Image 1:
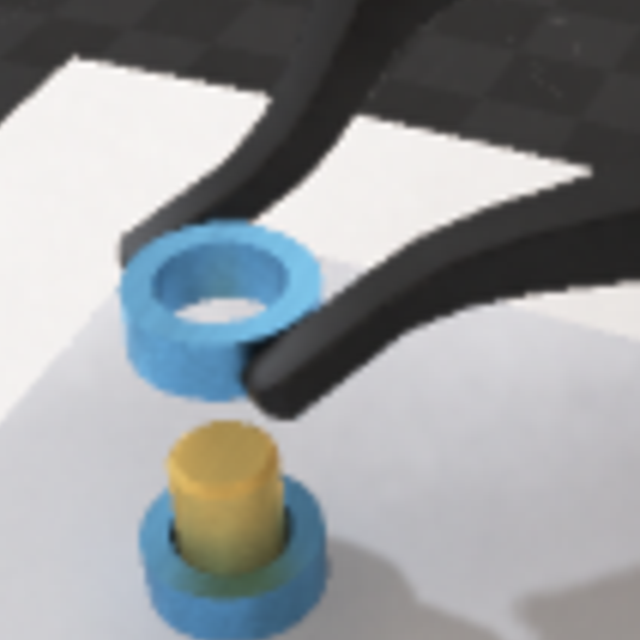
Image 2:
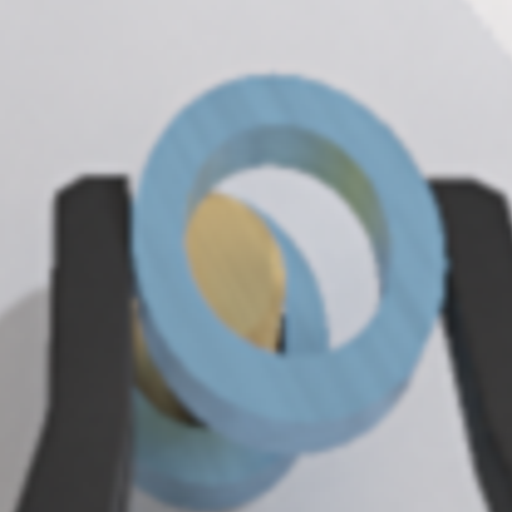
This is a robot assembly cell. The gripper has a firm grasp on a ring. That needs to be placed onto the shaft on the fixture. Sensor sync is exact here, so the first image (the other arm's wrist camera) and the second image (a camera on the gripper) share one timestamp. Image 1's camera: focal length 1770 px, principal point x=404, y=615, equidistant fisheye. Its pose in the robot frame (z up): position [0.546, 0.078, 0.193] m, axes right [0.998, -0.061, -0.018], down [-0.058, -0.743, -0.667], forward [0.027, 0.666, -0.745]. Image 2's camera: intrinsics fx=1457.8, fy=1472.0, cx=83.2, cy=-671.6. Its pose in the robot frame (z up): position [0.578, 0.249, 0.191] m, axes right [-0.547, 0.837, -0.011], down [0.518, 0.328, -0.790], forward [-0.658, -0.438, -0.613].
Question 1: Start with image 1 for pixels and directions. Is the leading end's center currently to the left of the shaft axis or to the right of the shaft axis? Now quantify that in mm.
1.7 mm right
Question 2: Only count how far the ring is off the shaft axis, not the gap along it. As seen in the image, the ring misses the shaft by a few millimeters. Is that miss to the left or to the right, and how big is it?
To the right, 1.7 mm
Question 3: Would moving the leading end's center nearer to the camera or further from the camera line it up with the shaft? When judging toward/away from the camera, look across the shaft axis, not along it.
Nearer
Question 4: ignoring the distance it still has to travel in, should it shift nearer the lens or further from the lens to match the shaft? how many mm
nearer the lens, 6.3 mm
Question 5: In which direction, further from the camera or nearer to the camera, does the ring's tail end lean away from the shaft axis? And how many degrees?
1° further
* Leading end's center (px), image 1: x=223, y=338
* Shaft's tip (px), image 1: x=222, y=452
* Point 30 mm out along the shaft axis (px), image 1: x=197, y=242
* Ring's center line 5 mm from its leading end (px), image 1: x=221, y=303
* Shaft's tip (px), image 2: x=207, y=269
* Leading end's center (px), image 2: x=278, y=273
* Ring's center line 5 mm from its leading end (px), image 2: x=283, y=249
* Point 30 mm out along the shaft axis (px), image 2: x=224, y=101
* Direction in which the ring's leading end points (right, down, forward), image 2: [0.01, 0.77, 0.64]
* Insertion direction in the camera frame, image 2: [0.01, 0.79, 0.61]
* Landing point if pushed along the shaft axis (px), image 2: x=268, y=330
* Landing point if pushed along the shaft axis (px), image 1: x=232, y=415
